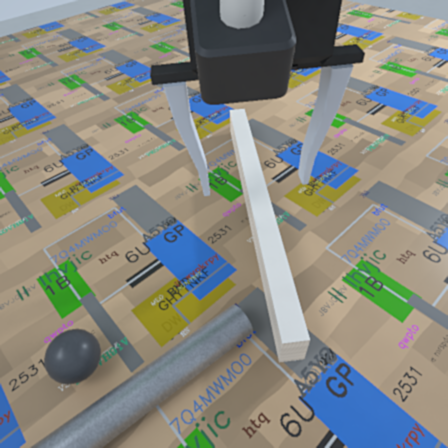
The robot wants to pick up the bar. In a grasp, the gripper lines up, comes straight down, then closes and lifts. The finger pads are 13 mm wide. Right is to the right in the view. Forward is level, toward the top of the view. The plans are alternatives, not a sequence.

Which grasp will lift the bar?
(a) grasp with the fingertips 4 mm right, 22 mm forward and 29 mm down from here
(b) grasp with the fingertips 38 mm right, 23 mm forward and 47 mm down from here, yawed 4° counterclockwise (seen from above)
(a)

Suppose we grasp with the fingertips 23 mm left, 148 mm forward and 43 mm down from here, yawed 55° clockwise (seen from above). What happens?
A finger hits the bar on the way in.

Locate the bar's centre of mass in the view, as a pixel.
(257, 201)
